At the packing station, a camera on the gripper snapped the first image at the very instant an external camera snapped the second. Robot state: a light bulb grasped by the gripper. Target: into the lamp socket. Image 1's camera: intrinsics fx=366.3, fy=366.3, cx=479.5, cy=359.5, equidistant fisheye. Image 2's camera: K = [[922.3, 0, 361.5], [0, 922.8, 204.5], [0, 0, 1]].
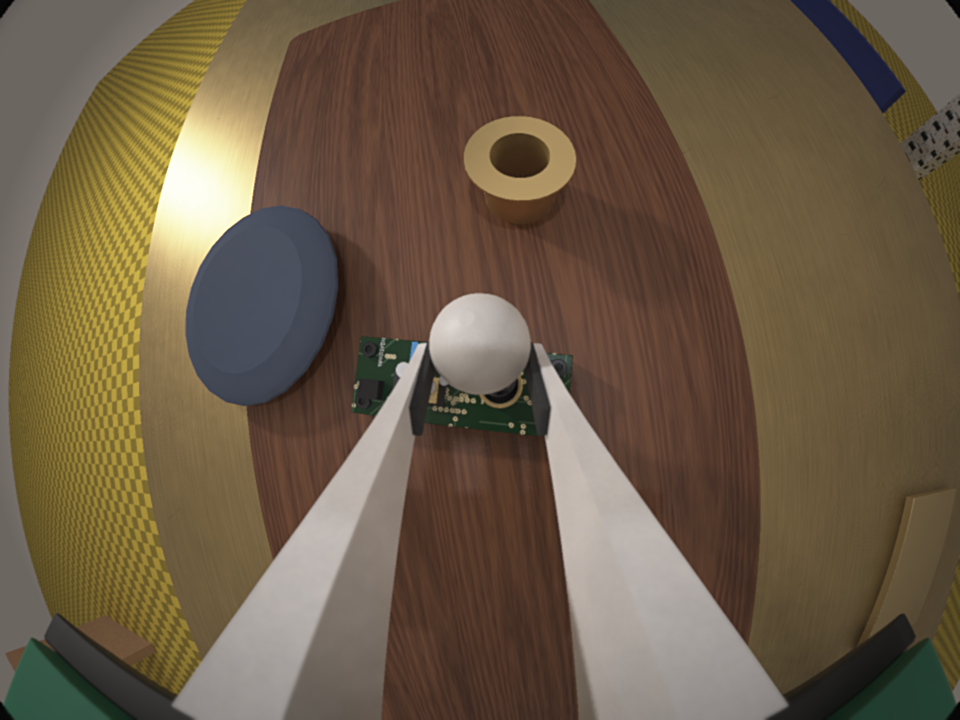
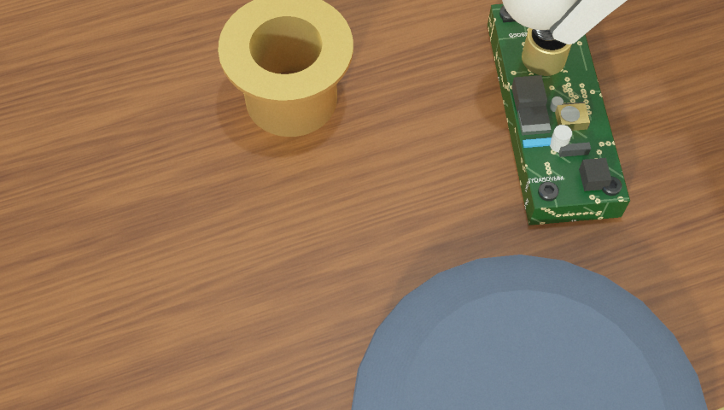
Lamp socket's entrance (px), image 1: (499, 385)
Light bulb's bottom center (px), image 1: (499, 380)
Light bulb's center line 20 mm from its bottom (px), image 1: (486, 355)
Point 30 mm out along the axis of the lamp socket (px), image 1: (494, 379)
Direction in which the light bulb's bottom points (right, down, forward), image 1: [0.23, 0.41, 0.88]
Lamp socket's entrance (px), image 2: (550, 35)
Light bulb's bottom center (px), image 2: (549, 25)
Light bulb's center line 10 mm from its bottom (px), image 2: (547, 12)
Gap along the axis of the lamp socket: 5.3 mm
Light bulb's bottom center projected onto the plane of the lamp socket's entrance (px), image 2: (547, 35)
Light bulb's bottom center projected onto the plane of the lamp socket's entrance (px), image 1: (499, 381)
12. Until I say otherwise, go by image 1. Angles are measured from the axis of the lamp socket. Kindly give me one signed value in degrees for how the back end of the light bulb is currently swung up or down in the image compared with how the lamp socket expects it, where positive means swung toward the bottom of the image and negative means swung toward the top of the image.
-18°
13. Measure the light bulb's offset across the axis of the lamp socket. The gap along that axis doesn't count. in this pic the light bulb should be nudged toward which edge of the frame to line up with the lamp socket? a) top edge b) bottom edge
b
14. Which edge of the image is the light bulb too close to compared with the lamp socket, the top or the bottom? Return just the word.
top
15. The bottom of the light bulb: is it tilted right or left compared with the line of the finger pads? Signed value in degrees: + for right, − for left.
14
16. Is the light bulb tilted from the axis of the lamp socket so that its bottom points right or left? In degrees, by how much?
8° right
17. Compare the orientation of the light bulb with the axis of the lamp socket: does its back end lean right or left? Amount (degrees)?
8° left
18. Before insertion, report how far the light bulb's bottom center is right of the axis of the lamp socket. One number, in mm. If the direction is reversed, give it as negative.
0.1
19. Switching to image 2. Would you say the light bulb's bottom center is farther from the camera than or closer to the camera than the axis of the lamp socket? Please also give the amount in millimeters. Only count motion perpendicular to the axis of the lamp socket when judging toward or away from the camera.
0.5 mm closer
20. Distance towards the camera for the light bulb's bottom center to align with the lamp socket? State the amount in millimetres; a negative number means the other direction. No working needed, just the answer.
-0.5
